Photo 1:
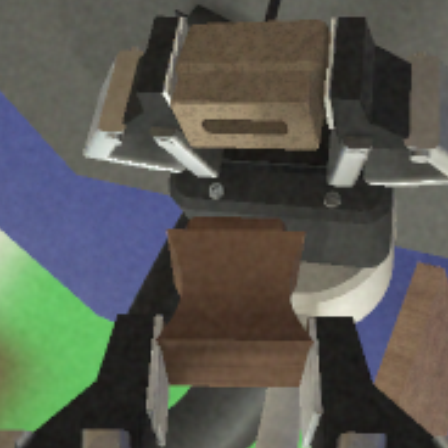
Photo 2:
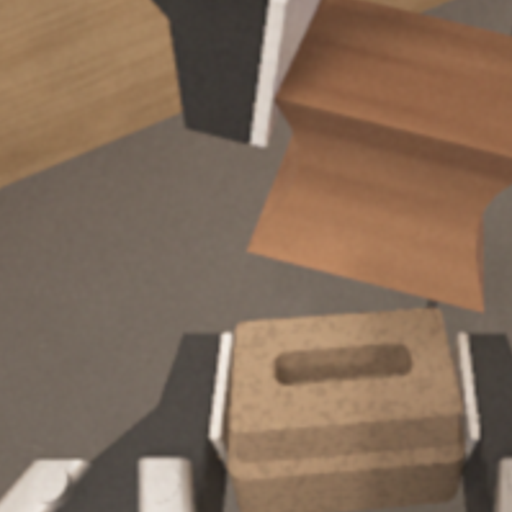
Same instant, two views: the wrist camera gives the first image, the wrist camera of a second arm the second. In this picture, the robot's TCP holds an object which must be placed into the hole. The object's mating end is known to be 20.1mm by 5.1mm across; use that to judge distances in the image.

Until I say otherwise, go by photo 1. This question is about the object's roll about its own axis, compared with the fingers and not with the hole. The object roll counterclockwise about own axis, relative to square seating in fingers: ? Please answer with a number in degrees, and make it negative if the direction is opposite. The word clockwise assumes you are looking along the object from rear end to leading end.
0.0
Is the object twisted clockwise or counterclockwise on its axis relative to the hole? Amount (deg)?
14.0° clockwise
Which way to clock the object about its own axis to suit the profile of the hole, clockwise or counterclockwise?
counterclockwise
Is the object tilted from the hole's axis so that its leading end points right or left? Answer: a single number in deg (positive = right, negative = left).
-10.4
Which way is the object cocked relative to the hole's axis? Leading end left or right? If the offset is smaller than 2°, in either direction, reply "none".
left
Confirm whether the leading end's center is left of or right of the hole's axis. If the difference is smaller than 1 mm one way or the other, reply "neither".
right
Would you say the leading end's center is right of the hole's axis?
yes
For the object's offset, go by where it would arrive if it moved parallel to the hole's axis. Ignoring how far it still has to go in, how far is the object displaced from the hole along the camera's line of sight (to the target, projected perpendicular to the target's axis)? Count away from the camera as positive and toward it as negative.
-0.7 mm
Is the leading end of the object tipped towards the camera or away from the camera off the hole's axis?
away
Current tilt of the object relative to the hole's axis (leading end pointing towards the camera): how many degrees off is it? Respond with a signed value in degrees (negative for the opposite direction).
-4.7
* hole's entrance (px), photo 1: (244, 127)
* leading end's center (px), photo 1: (236, 223)
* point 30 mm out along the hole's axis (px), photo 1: (216, 245)
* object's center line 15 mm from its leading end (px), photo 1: (235, 292)
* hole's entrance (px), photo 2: (343, 363)
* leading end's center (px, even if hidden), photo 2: (364, 253)
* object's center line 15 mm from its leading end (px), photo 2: (390, 164)
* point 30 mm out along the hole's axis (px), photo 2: (339, 223)
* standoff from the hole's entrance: 24.6 mm
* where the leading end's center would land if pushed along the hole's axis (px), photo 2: (364, 364)
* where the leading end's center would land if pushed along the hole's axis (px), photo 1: (257, 128)
